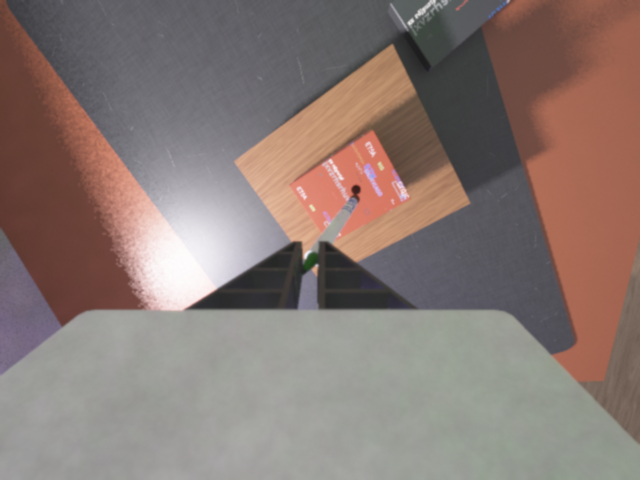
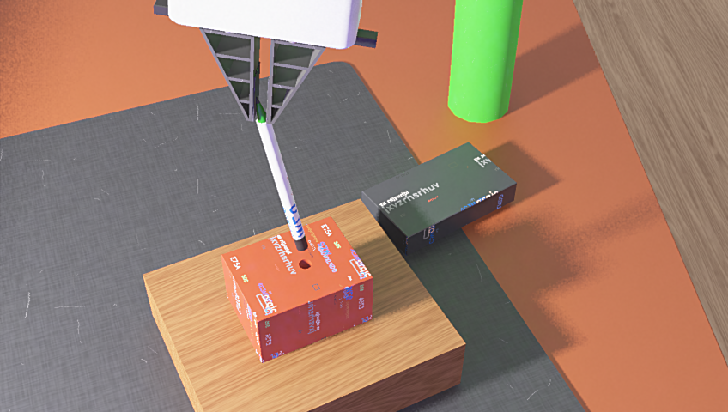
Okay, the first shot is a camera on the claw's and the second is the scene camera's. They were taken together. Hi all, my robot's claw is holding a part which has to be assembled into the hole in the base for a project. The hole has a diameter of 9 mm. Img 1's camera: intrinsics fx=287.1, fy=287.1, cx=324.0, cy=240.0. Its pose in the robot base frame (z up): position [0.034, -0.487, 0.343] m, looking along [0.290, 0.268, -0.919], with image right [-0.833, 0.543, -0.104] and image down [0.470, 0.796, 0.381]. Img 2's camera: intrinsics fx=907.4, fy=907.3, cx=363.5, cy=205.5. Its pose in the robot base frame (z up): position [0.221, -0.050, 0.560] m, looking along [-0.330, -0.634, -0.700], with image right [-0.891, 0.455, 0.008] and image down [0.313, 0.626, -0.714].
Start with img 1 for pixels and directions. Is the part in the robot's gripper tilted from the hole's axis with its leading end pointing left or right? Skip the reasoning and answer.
Right

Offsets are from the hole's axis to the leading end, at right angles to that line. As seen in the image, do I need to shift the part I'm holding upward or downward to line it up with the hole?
upward

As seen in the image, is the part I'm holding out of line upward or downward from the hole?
downward
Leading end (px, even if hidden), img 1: (355, 198)
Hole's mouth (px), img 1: (356, 189)
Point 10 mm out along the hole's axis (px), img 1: (356, 192)
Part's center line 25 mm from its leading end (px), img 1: (349, 207)
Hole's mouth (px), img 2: (305, 264)
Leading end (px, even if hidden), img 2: (302, 247)
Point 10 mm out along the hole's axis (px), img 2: (304, 254)
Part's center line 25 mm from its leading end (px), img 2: (294, 221)
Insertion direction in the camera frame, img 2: [-0.01, 0.71, 0.70]
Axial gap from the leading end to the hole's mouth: 19.7 mm
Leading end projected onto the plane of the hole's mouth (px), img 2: (303, 267)
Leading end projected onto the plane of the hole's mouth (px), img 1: (355, 193)
